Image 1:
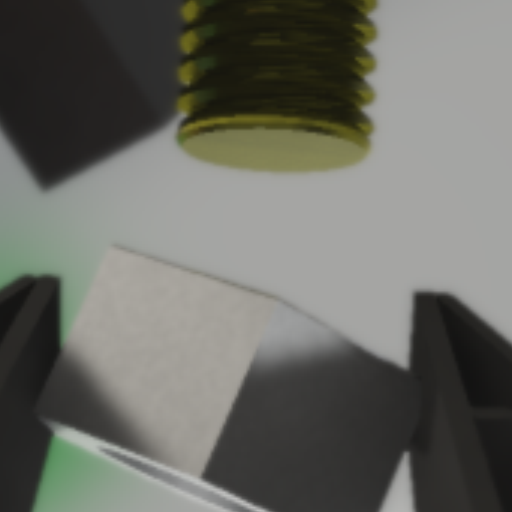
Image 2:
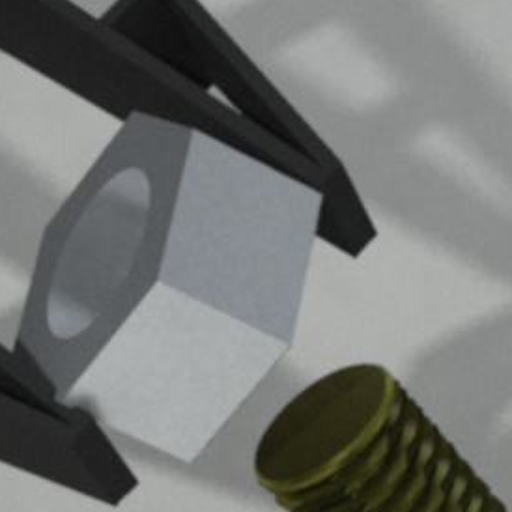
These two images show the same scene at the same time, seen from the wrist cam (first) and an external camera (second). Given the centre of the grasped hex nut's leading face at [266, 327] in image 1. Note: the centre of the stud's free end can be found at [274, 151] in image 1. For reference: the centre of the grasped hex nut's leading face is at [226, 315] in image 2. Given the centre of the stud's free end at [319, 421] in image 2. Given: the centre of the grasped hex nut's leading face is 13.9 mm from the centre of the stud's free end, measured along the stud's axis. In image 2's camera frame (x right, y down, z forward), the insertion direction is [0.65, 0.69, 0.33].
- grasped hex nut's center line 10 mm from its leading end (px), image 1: [214, 446]
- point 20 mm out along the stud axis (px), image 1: [262, 407]
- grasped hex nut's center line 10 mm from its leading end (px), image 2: [132, 269]
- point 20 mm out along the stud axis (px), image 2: [184, 267]
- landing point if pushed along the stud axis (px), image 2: [318, 421]
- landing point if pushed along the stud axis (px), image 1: [274, 151]
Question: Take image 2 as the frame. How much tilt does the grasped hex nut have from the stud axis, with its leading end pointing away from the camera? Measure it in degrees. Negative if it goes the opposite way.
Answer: +3
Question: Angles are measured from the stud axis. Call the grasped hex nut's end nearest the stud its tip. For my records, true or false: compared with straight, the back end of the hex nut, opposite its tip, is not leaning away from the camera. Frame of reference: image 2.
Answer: True
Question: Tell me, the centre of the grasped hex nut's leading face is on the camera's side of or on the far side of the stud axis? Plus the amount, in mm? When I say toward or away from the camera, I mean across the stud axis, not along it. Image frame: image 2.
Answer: far side, 0.1 mm
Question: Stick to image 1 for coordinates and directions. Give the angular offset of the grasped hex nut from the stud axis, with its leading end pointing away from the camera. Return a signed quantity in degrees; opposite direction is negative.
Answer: +2
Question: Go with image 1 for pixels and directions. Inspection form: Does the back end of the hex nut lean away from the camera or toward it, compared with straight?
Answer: The back end leans 2° toward the camera.
